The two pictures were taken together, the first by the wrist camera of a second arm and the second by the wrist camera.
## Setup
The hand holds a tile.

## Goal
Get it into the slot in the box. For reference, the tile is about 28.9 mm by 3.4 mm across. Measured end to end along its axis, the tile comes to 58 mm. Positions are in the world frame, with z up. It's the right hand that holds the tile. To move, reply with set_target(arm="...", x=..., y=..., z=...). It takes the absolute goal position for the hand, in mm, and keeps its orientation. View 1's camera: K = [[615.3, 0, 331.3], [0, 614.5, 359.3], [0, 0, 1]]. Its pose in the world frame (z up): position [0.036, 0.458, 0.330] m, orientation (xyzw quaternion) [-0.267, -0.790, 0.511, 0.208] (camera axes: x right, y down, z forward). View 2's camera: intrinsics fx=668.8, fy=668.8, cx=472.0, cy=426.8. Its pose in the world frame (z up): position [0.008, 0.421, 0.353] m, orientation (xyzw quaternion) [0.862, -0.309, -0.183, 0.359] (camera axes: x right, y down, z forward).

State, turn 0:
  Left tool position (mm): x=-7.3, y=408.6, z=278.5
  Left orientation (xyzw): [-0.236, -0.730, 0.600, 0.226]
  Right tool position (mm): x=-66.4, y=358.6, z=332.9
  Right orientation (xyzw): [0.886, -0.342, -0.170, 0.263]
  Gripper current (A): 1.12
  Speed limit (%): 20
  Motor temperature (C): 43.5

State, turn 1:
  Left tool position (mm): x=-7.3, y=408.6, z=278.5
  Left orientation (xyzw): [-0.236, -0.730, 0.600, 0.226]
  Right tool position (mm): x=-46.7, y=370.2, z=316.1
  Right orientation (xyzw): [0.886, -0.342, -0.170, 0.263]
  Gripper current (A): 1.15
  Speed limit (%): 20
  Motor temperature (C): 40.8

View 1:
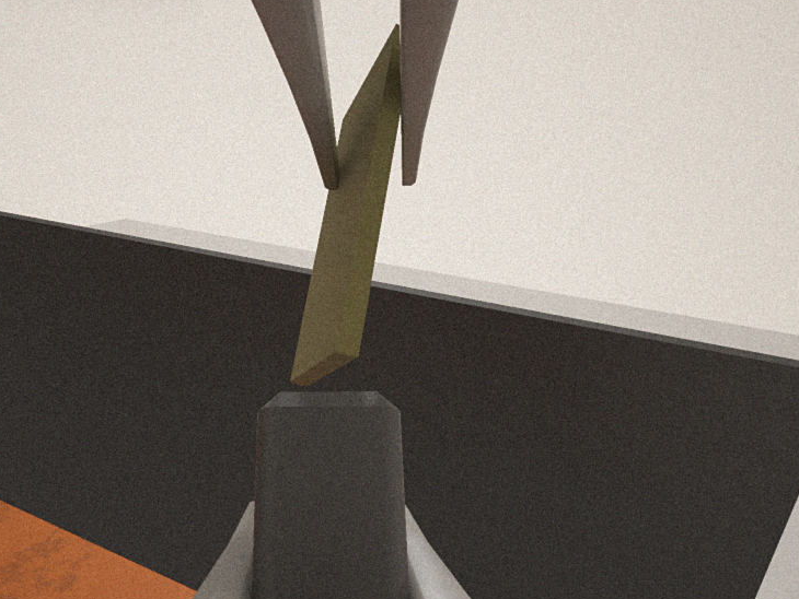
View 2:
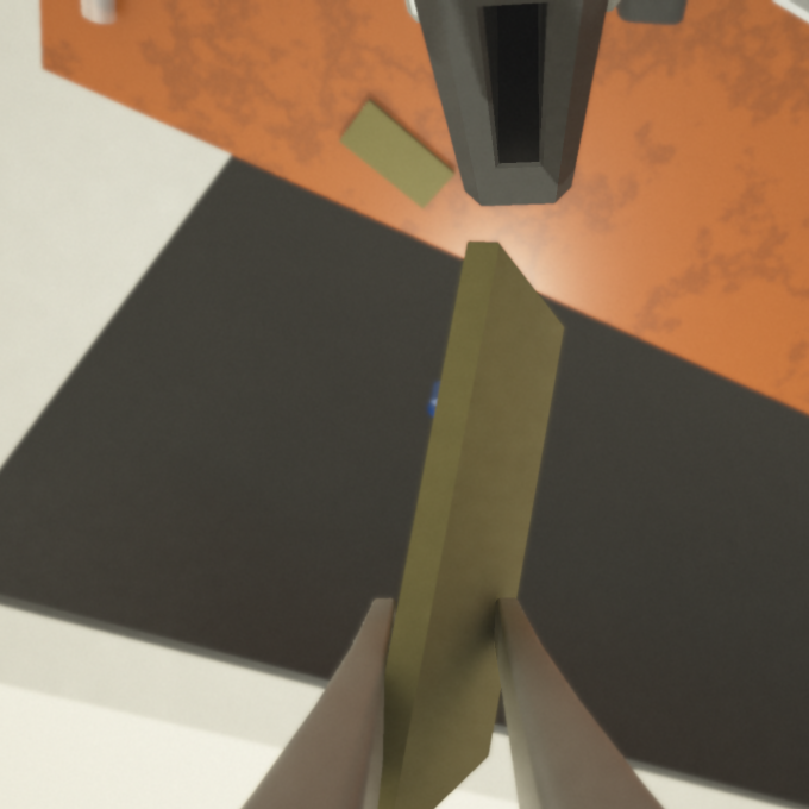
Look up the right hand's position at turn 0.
x=-66.4, y=358.6, z=332.9

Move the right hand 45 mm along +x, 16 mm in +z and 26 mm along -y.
set_target(arm="right", x=-1.7, y=344.2, z=332.1)

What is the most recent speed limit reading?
20%
